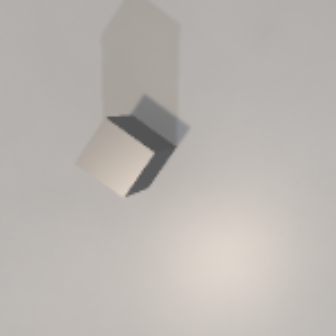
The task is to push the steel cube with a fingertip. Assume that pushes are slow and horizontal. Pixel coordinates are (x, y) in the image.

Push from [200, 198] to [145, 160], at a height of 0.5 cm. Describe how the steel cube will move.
It slides along with almost no turn.
